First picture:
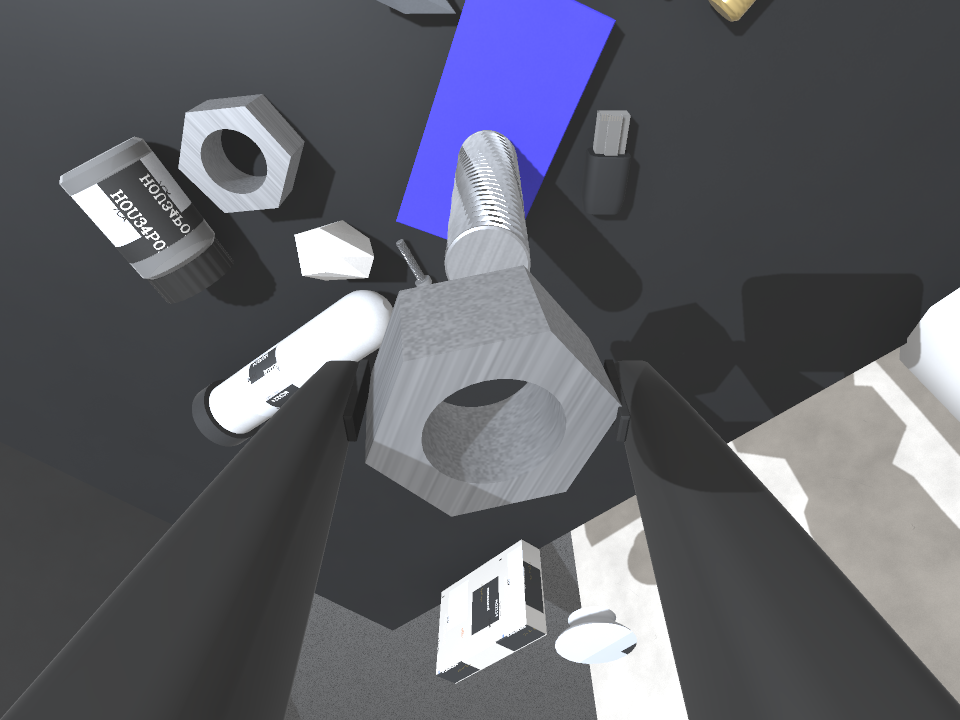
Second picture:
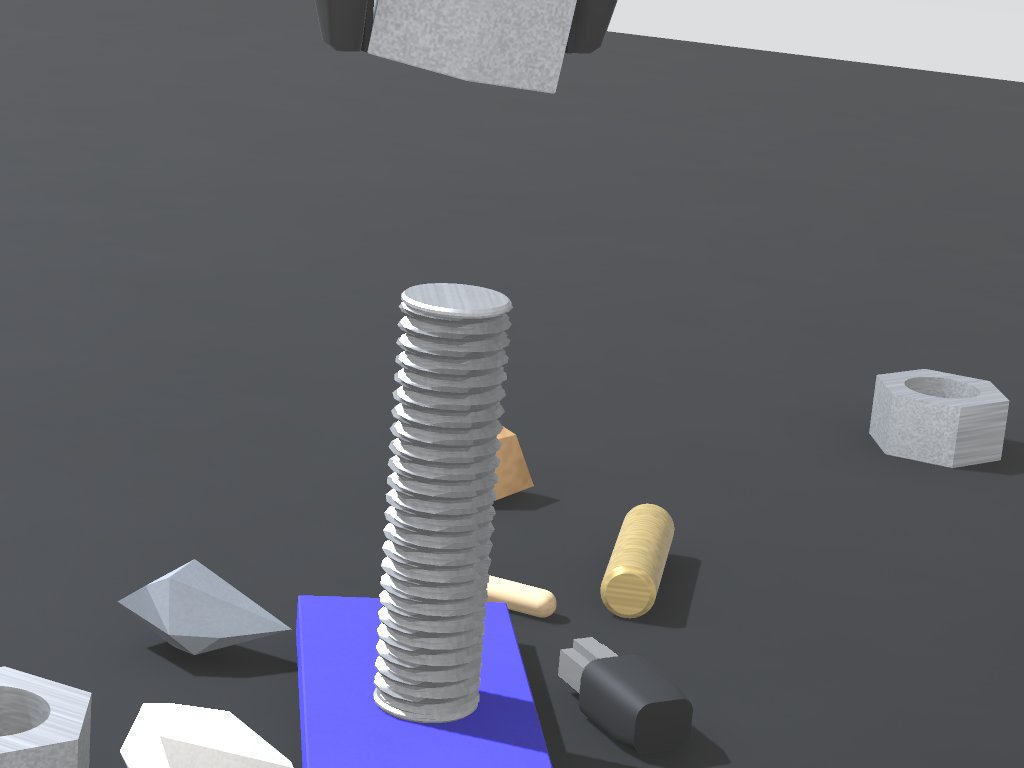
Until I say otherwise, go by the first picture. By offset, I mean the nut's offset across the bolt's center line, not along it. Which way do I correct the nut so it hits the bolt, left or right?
right
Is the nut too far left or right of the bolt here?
left
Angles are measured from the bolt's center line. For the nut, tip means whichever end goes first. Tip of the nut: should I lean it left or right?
Right.
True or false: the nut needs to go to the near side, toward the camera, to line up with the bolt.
False
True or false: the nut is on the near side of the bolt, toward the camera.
True
